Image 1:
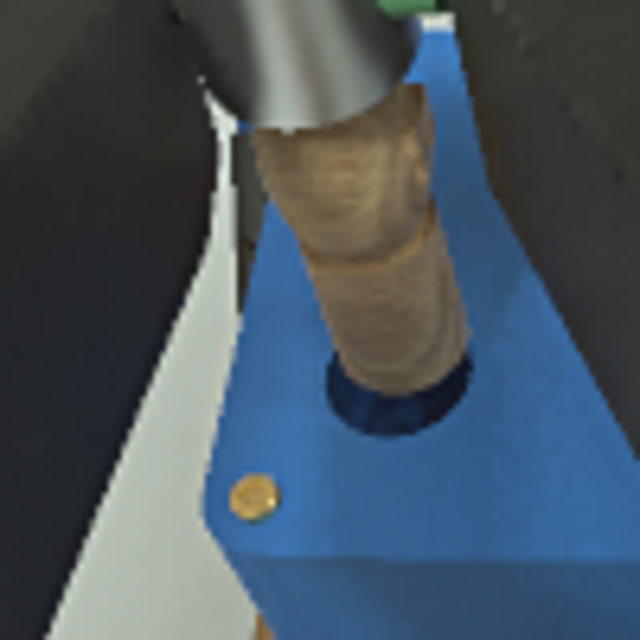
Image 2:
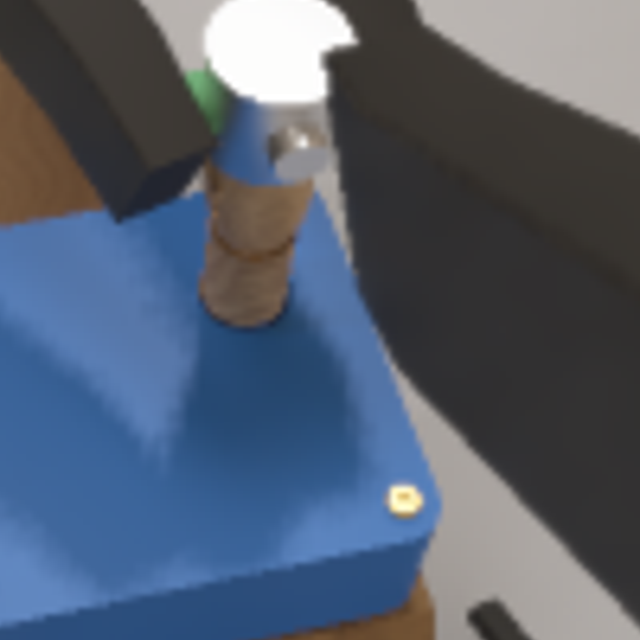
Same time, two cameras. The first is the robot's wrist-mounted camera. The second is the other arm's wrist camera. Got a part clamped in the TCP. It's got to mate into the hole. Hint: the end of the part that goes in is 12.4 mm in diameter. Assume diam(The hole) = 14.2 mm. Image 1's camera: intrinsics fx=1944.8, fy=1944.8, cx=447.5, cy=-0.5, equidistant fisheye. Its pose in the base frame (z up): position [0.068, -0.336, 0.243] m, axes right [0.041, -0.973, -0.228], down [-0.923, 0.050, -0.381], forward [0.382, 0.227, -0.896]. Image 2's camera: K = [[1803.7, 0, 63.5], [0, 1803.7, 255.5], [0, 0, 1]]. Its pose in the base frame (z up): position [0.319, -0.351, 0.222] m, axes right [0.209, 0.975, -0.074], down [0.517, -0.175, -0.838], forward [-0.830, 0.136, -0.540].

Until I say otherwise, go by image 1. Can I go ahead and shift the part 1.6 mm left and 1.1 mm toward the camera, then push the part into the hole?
Yes. It's already straight, so go ahead.
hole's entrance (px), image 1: [398, 373]
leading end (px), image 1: [404, 342]
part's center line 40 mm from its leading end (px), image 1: [307, 35]
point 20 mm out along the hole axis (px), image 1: [347, 245]
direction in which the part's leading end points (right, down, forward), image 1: [0.17, 0.72, 0.67]
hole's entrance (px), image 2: [245, 292]
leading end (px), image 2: [243, 291]
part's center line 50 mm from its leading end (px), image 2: [276, 75]
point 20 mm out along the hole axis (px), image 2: [257, 210]
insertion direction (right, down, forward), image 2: [-0.01, 0.59, 0.81]
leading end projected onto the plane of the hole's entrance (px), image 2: [241, 302]
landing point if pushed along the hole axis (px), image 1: [410, 358]
